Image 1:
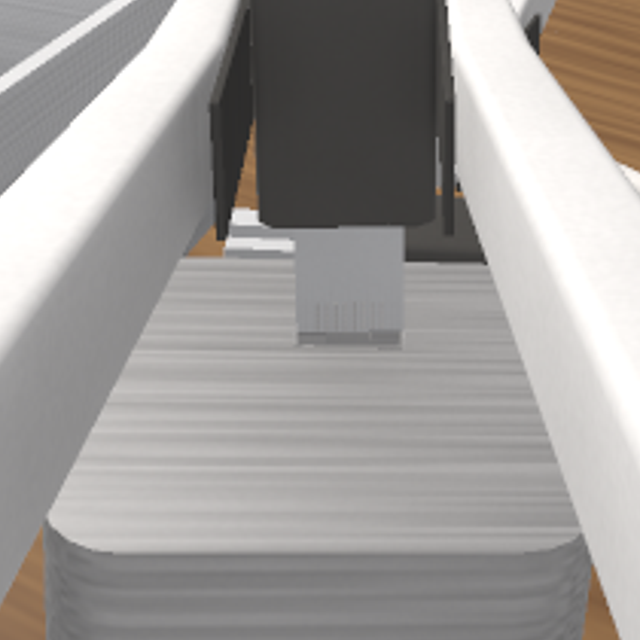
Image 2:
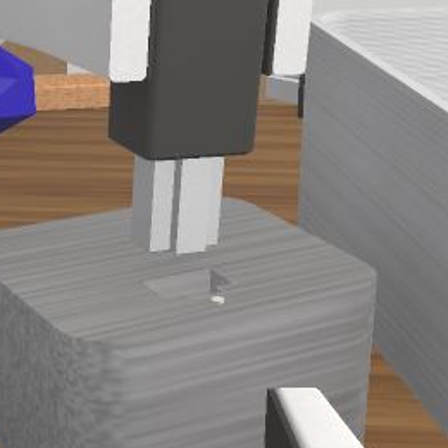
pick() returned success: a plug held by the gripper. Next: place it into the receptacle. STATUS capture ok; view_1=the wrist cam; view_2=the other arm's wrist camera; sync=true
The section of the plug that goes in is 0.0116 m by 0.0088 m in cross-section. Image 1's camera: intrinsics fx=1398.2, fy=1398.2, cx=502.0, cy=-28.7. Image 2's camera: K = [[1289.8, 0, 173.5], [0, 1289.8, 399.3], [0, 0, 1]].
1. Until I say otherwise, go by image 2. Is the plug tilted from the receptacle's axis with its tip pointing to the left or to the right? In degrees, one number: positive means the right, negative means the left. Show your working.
Tip at x=173, y=242
30 mm back along its center line: x=187, y=43
If it were straight, that would be at x=174, y=44
The difference has a component of 12.2 px to the right
At about 6.98 px/mm, that's 12.2 / 6.98 = 1.7 mm
Its upper end leans asin(1.7 / 30) = 3° that way, so its tip points to the left
Answer: -3

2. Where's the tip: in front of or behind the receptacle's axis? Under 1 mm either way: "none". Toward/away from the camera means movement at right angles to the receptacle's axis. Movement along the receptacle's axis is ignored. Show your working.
Image 2: tip at x=173, y=242, receptacle at x=188, y=282
Image 1: tip at x=351, y=316, receptacle at x=350, y=328
Let g be the gap along the axis, d the offset away from image 2's camera, and s the offset to the right in image 2
s ≈ -2.4 mm
In image 2 it looks 6.1 mm out along the axis: 0.93 g + 0.37 d = 6.1
In image 1 it looks 1.3 mm out along the axis: 0.83 g - 0.49 d + 0.26 s = 1.3
Solving: g = 4.9 mm, d = 4.3 mm
Answer: Behind

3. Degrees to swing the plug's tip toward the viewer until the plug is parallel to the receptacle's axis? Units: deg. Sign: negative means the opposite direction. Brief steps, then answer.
Tip at x=173, y=242
30 mm back along its center line: x=187, y=43
If it were straight, that would be at x=174, y=44
The difference has a component of 1.3 px away from the viewer
At about 1.45 px/mm, that's 1.3 / 1.45 = 0.9 mm
Its upper end leans asin(0.9 / 30) = 2° that way, so its tip points toward the viewer
Answer: -2

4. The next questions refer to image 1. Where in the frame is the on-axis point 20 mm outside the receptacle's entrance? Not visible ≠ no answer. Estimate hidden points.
x=359, y=174

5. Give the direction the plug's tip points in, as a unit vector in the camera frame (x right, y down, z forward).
[-0.02, 0.94, 0.33]

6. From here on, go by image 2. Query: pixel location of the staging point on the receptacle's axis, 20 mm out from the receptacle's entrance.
x=190, y=154

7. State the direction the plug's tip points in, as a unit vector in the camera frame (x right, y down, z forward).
[-0.07, 0.90, 0.43]

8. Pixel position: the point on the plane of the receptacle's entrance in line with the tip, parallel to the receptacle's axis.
x=173, y=272

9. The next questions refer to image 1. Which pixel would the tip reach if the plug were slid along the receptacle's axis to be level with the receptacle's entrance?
x=349, y=353

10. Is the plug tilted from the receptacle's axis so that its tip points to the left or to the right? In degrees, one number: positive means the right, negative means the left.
4

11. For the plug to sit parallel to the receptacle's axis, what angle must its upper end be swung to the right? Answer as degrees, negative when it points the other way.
4
